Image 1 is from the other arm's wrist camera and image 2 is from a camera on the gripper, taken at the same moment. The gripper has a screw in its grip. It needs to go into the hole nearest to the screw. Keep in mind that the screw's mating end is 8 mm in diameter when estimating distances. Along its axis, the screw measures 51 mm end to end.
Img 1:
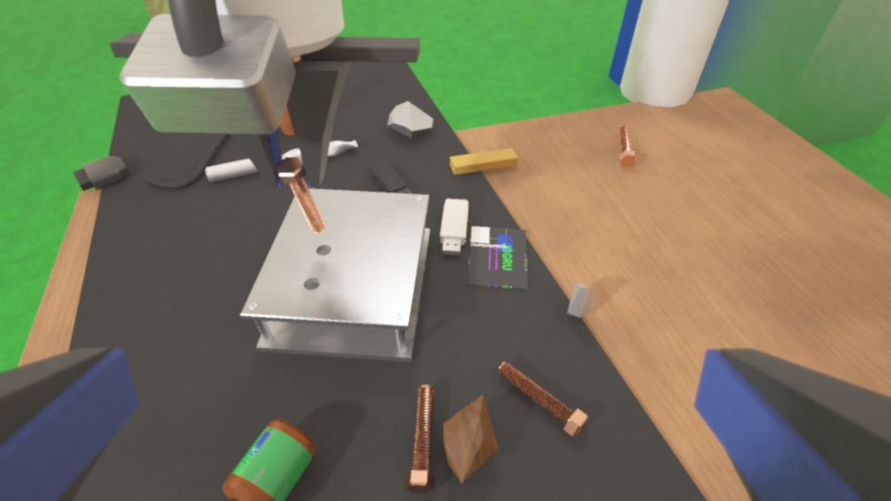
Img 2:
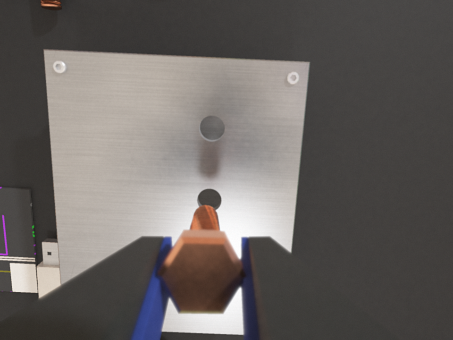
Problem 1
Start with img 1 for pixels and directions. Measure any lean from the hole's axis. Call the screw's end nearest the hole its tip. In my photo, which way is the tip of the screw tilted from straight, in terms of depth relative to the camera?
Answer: Away from the camera
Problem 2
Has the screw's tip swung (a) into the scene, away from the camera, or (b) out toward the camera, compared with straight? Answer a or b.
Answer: a
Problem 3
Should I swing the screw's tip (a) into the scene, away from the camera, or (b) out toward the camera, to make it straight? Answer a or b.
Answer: b
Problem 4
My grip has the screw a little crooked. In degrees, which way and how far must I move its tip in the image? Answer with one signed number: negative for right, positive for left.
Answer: 7°
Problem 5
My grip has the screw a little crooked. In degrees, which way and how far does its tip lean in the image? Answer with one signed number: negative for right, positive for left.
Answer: -7°
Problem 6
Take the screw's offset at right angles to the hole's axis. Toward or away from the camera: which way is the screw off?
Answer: Toward the camera
